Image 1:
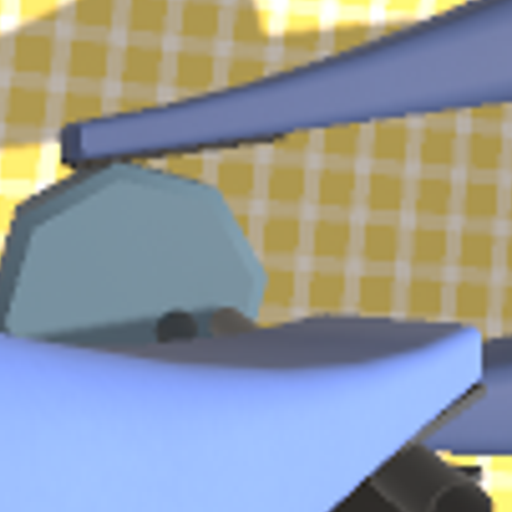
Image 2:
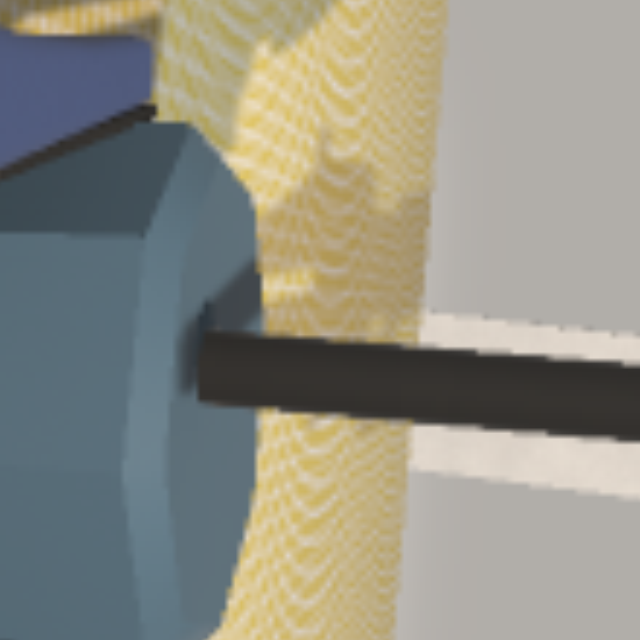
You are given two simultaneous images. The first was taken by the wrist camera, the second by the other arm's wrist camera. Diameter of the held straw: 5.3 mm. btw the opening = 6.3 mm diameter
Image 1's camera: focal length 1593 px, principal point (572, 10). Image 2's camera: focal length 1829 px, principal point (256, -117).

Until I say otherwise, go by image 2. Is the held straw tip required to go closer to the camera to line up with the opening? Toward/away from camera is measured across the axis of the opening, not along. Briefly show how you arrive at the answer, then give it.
Tip at (204, 366), opening at (205, 340)
Gap along the axis ≈ 1.7 mm
Pushed straight in, it lands at (182, 365)
Its miss has a component of 21.6 px closer to the camera
Scale that way ≈ 2.97 px/mm
Offset = 21.6 / 2.97 = 7.3 mm
Final answer: no
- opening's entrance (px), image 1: (176, 330)
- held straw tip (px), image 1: (226, 323)
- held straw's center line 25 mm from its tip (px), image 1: (249, 342)
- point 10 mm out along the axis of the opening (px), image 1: (184, 339)
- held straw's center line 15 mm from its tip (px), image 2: (413, 384)
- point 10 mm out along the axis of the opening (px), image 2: (335, 347)
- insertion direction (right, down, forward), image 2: [-0.98, 0.00, 0.19]
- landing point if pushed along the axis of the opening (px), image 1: (225, 322)
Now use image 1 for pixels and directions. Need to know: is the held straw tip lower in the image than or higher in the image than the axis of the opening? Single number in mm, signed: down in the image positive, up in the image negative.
-0.9
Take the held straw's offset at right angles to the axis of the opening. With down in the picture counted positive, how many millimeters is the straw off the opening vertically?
-0.9 mm
